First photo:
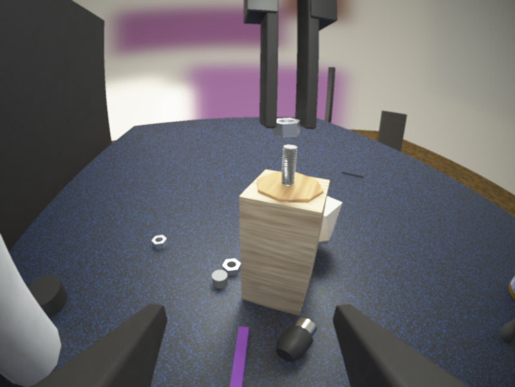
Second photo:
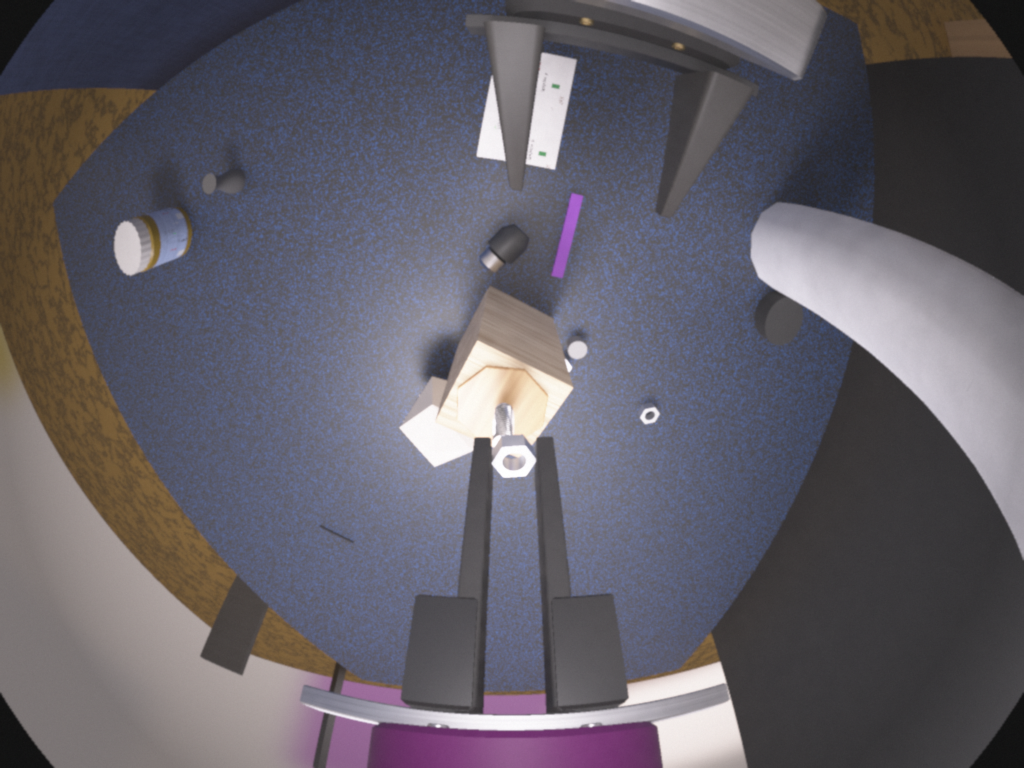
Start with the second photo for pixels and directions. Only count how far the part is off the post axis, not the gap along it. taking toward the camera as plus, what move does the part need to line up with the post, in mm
-5 mm
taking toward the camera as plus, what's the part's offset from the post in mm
+5 mm
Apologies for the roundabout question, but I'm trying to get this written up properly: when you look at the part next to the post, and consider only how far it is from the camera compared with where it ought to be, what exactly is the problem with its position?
It's too close to the camera
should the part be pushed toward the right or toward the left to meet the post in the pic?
toward the left
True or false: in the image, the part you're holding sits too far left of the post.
False
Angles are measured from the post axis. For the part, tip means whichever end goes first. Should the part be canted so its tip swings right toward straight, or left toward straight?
Right
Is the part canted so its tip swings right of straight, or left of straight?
Left
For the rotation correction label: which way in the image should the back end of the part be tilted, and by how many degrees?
Left, 5°
